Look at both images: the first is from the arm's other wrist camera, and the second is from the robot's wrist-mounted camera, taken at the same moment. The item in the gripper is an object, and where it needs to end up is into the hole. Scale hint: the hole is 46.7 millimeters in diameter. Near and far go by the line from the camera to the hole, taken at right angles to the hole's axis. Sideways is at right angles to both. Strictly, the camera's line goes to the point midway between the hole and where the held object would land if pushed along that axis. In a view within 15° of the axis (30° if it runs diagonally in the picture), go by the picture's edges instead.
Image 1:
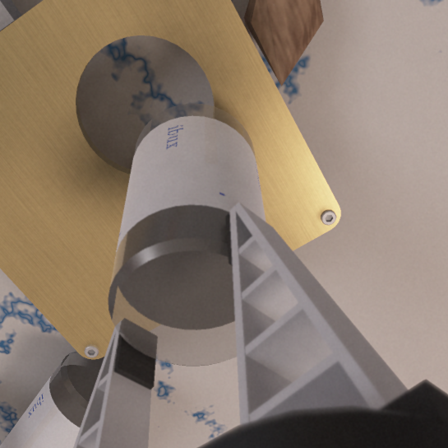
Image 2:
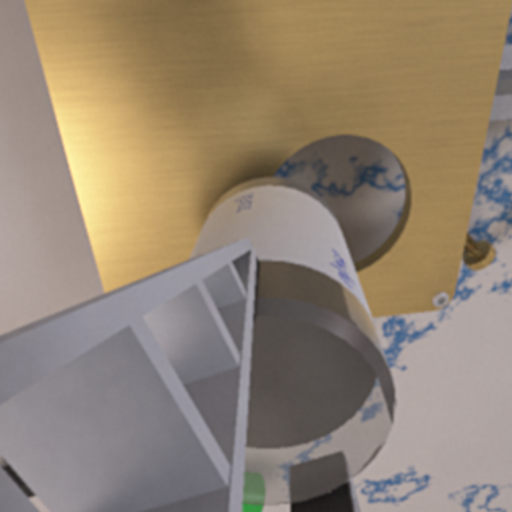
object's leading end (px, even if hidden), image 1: (195, 159)
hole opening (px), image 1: (145, 110)
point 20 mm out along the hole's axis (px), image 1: (143, 125)
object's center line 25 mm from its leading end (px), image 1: (194, 197)
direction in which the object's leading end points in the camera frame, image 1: [-0.04, -0.65, 0.76]
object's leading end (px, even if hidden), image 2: (271, 245)
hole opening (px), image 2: (337, 212)
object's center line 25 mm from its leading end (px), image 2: (270, 279)
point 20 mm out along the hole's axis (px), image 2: (355, 241)
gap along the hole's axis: 0.62 cm
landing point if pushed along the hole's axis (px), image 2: (269, 236)
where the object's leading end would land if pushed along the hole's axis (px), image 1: (194, 154)

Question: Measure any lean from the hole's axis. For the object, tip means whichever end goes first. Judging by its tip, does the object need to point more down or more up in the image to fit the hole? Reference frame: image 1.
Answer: down

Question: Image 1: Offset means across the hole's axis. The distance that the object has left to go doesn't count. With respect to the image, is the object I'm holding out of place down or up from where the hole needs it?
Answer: down

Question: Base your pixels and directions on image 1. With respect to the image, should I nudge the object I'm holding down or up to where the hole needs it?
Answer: up

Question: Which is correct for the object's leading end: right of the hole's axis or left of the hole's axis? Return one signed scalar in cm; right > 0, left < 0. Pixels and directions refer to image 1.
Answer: 1.60

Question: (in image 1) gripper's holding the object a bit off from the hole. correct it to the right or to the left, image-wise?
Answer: to the left

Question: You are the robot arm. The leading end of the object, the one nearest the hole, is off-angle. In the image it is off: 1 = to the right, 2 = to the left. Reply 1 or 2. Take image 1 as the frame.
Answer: 1

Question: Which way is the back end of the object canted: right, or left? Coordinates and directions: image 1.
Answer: It's canted left.
